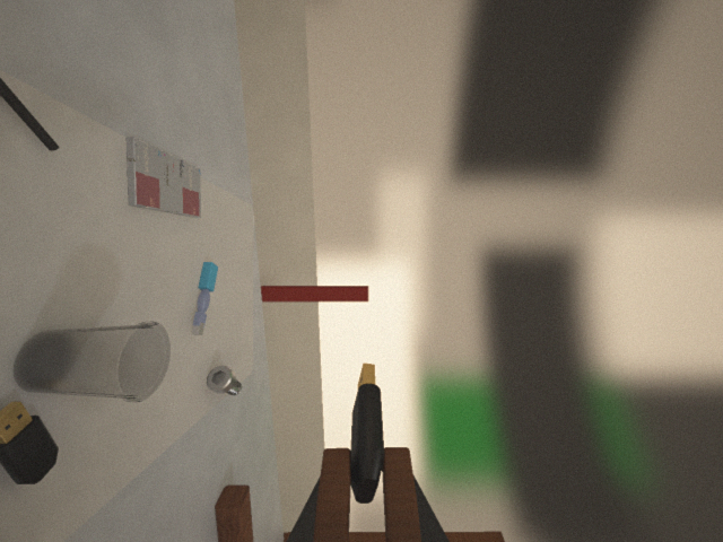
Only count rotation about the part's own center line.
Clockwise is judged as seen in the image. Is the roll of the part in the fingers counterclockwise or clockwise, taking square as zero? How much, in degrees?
11.3 degrees clockwise

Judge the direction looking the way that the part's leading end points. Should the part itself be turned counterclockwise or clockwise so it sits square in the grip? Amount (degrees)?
11.3 degrees counterclockwise
